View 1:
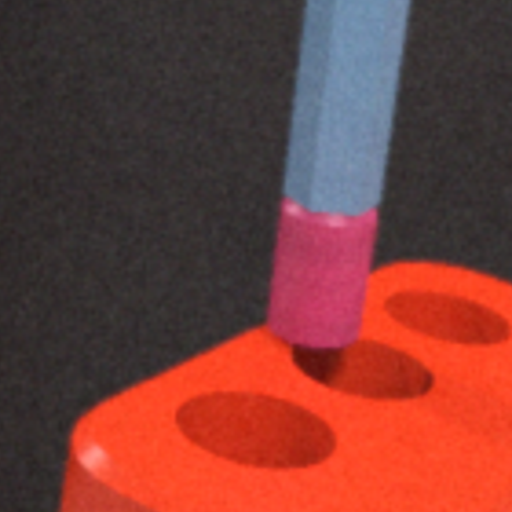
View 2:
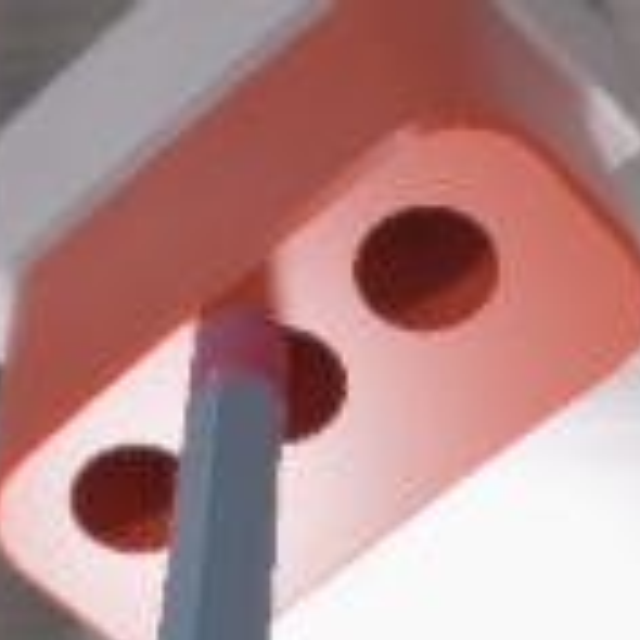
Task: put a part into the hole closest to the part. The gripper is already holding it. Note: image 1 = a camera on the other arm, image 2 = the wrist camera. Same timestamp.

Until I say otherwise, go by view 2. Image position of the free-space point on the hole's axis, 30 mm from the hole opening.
(291, 555)
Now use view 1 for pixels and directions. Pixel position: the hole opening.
(362, 366)
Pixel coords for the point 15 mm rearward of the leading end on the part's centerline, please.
(332, 190)
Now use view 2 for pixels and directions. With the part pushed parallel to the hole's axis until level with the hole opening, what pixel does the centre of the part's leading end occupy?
(240, 340)
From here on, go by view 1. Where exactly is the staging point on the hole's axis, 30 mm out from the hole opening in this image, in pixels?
(431, 57)
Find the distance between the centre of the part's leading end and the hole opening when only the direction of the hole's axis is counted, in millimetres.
0.4
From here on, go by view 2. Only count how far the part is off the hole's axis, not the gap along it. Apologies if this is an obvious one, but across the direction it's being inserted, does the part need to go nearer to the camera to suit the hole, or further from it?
further
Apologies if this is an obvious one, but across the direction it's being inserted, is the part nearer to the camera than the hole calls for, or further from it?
nearer
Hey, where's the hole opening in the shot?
(276, 386)
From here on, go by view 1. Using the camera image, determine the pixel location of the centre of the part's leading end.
(312, 337)
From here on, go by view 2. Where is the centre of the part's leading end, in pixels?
(240, 342)
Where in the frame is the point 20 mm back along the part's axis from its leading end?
(231, 446)
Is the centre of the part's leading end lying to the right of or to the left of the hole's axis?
Left
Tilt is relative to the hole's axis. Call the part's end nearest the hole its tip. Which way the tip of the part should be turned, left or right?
It should be turned to the left.
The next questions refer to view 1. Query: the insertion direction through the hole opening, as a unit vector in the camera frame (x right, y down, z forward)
[-0.19, 0.90, 0.38]
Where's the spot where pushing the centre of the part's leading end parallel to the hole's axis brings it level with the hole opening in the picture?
(312, 340)
